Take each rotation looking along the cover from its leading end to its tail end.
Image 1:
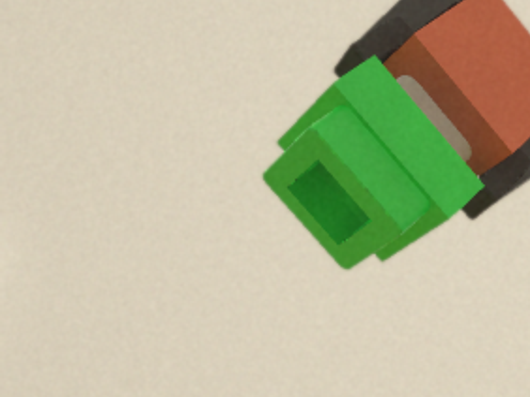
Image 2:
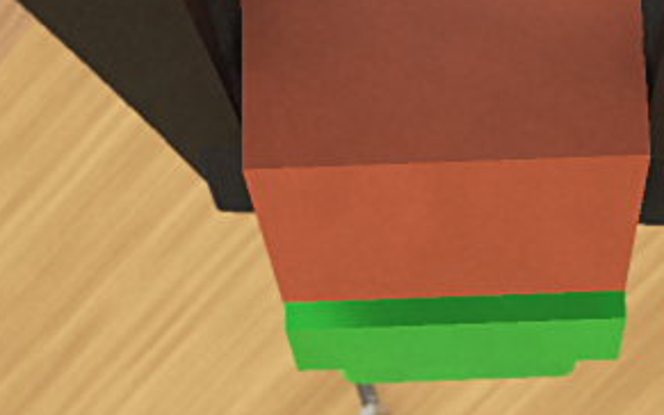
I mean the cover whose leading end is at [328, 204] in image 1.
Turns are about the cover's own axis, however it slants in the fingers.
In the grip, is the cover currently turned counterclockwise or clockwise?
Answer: clockwise

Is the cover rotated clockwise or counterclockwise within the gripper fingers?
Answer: clockwise
